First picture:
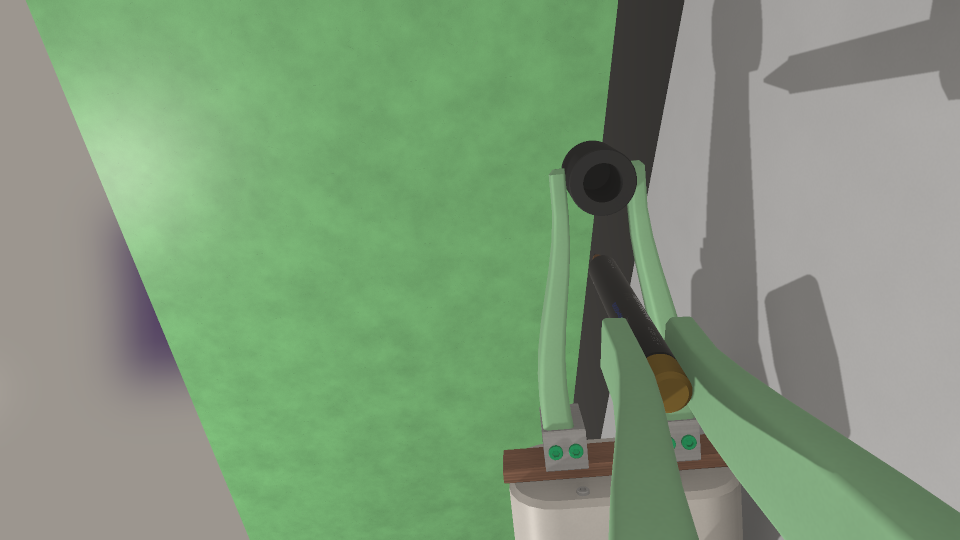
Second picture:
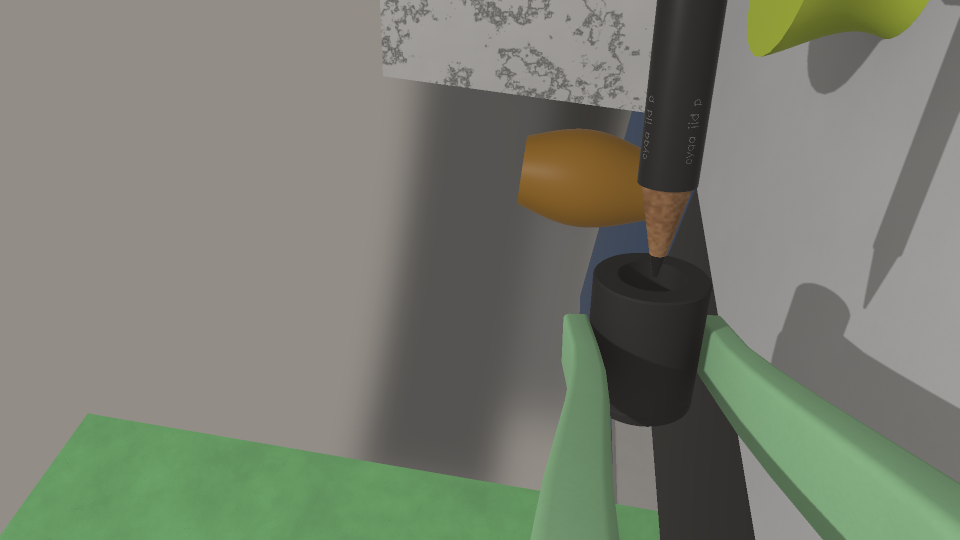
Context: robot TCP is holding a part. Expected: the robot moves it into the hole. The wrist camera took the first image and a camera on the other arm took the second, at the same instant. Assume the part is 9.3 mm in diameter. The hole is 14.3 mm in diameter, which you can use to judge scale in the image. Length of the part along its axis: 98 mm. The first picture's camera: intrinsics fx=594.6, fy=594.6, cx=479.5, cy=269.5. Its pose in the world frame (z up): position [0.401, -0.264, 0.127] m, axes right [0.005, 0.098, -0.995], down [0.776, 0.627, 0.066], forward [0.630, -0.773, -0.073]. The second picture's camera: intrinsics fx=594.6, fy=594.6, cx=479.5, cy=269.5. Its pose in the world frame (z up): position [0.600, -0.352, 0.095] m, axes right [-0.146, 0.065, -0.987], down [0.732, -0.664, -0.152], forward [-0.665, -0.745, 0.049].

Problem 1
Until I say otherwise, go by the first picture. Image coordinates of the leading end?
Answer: (595, 254)

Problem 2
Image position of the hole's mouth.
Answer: (603, 183)

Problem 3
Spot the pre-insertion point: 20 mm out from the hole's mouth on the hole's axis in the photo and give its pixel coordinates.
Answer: (612, 193)

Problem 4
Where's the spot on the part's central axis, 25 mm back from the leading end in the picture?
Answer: (607, 277)

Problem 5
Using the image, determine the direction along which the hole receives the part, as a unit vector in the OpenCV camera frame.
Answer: [0.03, -0.30, 0.95]

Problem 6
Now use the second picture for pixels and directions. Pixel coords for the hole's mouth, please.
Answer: (651, 275)

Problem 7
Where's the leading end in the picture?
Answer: (655, 275)

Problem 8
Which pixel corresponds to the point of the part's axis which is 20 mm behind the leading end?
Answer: (670, 159)

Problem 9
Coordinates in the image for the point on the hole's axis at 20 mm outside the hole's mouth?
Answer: (663, 185)

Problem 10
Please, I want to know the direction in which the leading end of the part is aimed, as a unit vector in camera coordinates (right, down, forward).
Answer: [0.01, 0.90, 0.44]

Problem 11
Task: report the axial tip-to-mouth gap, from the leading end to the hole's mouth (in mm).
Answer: 11.5

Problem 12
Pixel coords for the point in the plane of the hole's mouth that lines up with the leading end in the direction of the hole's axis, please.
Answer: (647, 333)

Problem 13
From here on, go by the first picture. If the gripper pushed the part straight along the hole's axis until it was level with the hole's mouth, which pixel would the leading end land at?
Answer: (590, 246)

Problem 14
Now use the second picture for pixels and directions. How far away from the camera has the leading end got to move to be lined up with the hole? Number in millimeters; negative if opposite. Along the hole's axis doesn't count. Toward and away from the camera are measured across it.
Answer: +23.8

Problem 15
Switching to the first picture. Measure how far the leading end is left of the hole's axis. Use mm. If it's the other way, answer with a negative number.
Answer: +3.1

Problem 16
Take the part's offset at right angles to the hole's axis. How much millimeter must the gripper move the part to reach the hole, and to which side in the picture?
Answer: 3.1 mm to the right

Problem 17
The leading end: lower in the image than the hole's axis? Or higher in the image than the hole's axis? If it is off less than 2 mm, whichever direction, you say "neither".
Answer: lower

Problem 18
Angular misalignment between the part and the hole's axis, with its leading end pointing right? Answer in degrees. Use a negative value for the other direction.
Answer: 0
